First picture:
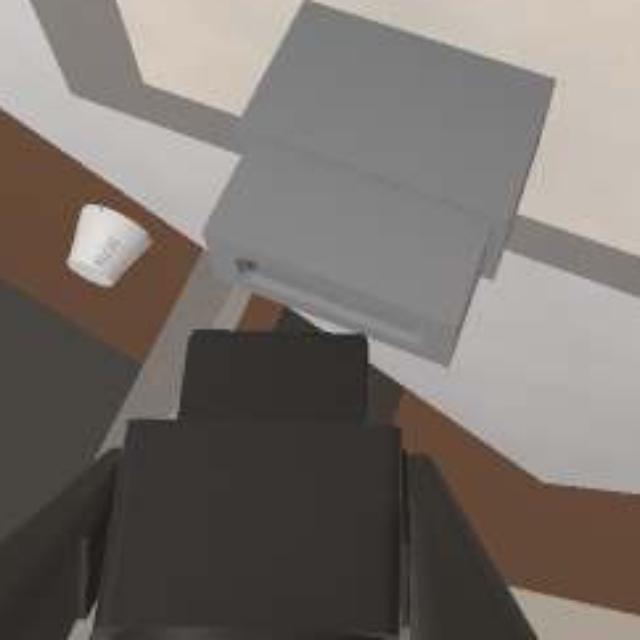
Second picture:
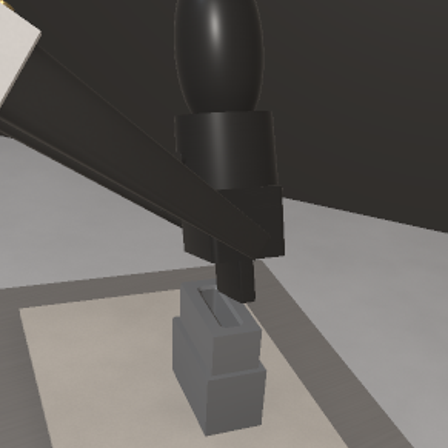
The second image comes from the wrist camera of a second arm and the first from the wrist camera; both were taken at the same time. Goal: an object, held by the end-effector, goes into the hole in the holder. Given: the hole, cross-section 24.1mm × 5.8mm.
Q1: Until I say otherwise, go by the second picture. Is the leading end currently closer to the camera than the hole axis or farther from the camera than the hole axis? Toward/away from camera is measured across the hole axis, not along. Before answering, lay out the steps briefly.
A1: The second picture: leading end at [235, 296], hole at [219, 305]
The first picture: leading end at [280, 337], hole at [328, 301]
Let g be the gap along the axis, d the offset away from the second picture's camera, and s the offset to the right in the second picture
s ≈ 4.9 mm
In the second picture it looks 3.1 mm out along the axis: 0.86 g + 0.52 d - 0.01 s = 3.1
In the first picture it looks -3.9 mm across the axis (right is positive): 0.98 d - 0.2 s = -3.9
Solving: g = 5.5 mm, d = -3.0 mm
=> Closer
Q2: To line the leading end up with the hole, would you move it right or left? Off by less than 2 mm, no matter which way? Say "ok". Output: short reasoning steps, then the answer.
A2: Leading end at [235, 296], hole at [219, 305]
Gap along the axis ≈ 5.5 mm
Pushed straight in, it lands at [234, 311]
Its miss has a component of 15.4 px right
Scale that way ≈ 3.16 px/mm
Offset = 15.4 / 3.16 = 4.9 mm
=> Left
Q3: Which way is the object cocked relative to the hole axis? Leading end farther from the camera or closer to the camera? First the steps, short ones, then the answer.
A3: If it were straight, the object would be seen about 60° from end-on
It's seen about 78° from end-on
Its tail end leans 78 - 60 = 18° farther from the camera, so its leading end points closer to the camera
=> Closer
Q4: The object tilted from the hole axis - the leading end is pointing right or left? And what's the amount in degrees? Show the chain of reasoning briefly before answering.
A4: Leading end at [235, 296]
50 mm back along its center line: [224, 126]
If it were straight, that would be at [246, 135]
The difference has a component of 22.6 px left
At about 3.59 px/mm, that's 22.6 / 3.59 = 6.3 mm
Its tail end leans asin(6.3 / 50) = 7° that way, so its leading end points right
=> Right, 7 degrees
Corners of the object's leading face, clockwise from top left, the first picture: [193, 329], [365, 333], [365, 345], [197, 341]
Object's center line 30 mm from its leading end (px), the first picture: [257, 605]
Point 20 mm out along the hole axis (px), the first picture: [262, 456]
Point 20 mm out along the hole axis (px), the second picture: [222, 248]
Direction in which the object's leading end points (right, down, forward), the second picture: [0.04, 0.95, 0.31]
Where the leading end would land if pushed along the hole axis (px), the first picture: [297, 298]
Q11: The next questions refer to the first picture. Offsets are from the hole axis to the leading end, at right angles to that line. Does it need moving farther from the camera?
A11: No.
